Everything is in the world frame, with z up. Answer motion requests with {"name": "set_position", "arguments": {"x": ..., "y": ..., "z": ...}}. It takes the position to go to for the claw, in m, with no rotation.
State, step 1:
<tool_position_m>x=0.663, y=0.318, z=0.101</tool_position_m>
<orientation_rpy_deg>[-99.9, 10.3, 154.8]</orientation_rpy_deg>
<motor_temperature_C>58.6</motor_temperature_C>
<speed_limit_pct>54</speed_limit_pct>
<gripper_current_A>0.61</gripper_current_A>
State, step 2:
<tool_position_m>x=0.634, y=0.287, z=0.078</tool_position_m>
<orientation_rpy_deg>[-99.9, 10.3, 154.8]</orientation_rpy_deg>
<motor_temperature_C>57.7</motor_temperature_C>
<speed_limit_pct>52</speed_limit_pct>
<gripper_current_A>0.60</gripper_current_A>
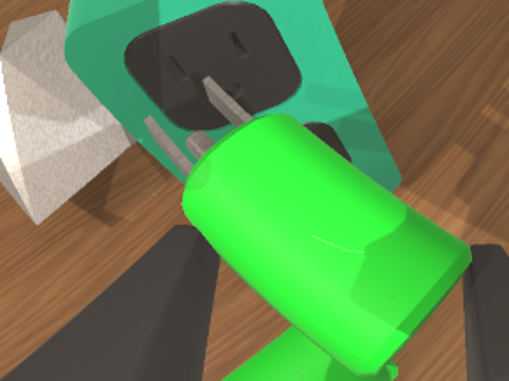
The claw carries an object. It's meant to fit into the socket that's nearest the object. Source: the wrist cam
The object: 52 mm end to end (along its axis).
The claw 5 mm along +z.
{"name": "set_position", "arguments": {"x": 0.634, "y": 0.287, "z": 0.083}}
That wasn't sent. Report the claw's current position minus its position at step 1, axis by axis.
x=-0.029, y=-0.031, z=-0.023
